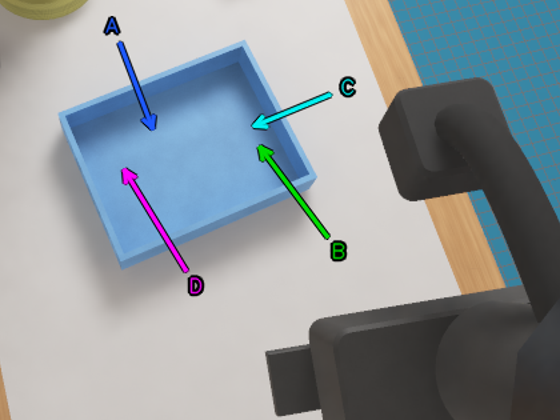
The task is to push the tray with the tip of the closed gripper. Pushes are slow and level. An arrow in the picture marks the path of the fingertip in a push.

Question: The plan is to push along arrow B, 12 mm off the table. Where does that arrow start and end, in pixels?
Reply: From (327, 236) to (260, 147)

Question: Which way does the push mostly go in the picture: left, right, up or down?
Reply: up

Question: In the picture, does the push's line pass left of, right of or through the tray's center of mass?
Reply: Right of it

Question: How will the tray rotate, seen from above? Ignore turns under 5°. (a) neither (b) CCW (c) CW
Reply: b
